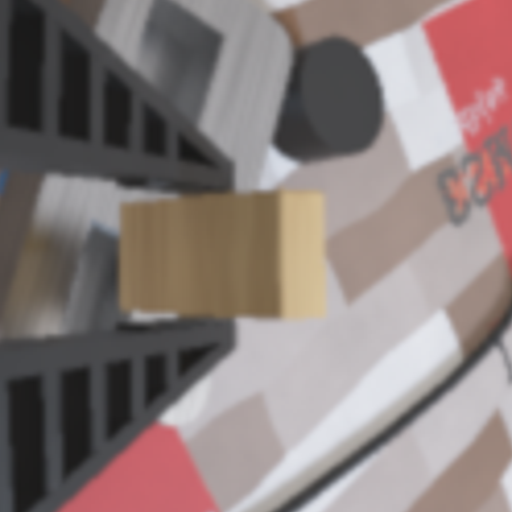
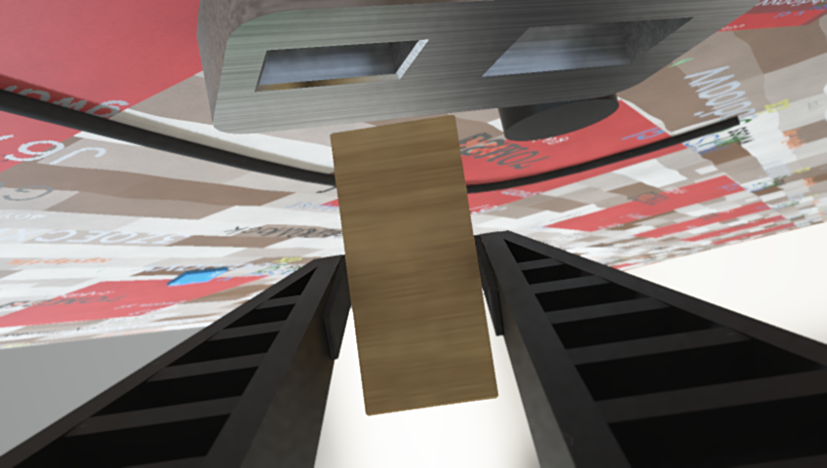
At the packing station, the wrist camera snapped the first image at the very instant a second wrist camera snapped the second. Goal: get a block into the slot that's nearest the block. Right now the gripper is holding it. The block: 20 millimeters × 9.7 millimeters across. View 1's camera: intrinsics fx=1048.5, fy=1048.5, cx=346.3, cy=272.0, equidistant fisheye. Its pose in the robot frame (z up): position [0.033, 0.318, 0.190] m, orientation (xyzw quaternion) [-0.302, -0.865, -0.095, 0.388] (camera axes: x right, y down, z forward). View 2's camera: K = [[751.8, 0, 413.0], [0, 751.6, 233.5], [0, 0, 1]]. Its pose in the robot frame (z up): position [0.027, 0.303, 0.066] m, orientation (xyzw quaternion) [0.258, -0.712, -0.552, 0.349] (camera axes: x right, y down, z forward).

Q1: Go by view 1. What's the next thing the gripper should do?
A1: Swing the block's rear end 4° toward the top of the picture, pivoting on its tip. Twist it 22° clockwise, as seen from its rear end. Move the block 6.7 mm toward the bottom of the picture. Then push it straight in.
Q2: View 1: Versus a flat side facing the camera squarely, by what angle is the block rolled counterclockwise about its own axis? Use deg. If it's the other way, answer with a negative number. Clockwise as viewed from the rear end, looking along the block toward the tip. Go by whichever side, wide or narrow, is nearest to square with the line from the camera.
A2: -1
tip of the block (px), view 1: (140, 257)
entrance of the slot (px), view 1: (106, 296)
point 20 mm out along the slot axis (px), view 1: (167, 290)
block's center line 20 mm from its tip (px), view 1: (207, 256)
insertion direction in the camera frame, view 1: [-0.73, 0.07, 0.68]
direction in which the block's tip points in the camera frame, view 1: [-0.72, 0.00, 0.70]
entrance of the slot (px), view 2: (339, 66)
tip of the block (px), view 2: (394, 132)
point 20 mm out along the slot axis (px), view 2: (363, 180)
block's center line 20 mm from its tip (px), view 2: (411, 251)
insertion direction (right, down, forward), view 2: [-0.21, -0.97, 0.15]
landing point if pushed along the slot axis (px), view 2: (377, 55)
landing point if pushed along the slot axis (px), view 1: (101, 262)
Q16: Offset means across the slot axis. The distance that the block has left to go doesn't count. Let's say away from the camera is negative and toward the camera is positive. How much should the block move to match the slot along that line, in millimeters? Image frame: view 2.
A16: -1.3 mm
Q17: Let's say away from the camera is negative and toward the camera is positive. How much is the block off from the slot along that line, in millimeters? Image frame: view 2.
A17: +1.3 mm
